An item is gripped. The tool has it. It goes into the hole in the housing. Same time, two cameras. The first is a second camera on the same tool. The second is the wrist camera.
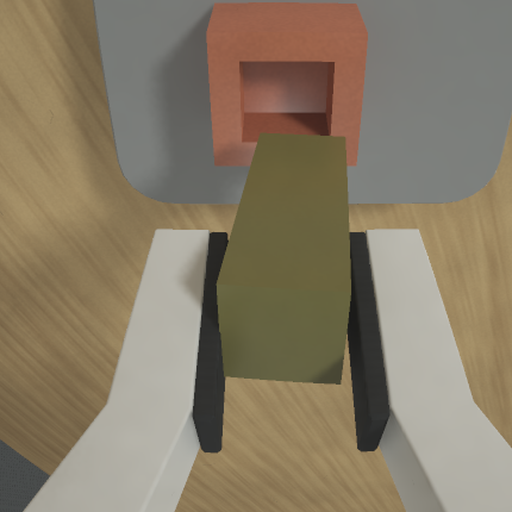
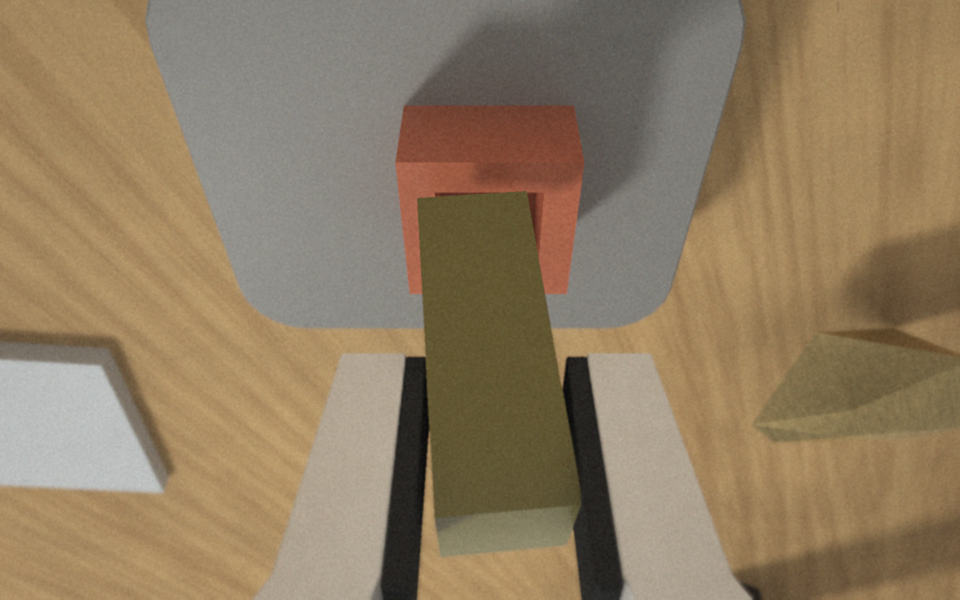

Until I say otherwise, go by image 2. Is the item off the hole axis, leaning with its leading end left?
yes
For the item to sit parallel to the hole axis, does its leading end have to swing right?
yes
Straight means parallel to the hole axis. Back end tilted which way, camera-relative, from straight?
Away from the camera.
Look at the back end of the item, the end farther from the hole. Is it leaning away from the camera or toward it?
Away
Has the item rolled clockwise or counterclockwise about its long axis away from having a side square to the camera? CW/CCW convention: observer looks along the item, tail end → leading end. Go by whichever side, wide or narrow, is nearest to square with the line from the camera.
clockwise
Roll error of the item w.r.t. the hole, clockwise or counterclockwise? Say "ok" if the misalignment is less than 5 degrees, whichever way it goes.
ok
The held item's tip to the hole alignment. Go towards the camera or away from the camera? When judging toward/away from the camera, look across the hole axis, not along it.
away
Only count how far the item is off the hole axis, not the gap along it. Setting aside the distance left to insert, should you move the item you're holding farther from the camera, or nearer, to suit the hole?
Farther
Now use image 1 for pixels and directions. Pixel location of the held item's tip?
(301, 172)
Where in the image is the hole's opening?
(286, 103)
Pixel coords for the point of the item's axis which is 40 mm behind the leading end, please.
(283, 331)
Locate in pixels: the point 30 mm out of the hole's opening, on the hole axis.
(290, 211)
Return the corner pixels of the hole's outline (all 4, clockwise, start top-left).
(239, 61), (334, 61), (330, 142), (241, 142)
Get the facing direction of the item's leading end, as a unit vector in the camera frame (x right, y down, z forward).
[0.09, -0.46, 0.88]
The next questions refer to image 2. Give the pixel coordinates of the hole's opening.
(488, 234)
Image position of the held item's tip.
(472, 230)
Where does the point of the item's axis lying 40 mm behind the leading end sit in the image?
(505, 521)
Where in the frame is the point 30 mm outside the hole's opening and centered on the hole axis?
(491, 391)
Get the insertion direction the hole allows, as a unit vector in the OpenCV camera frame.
[0.00, -0.73, 0.69]
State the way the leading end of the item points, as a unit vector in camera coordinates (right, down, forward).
[-0.09, -0.82, 0.57]
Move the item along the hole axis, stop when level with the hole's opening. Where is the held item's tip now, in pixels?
(472, 190)
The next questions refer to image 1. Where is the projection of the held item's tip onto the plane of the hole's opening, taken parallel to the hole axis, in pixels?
(299, 144)
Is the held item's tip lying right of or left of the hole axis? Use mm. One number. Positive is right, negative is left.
1.9
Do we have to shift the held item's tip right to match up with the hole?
no
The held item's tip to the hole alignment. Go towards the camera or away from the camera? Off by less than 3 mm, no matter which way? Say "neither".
towards
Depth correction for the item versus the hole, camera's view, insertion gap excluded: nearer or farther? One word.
nearer
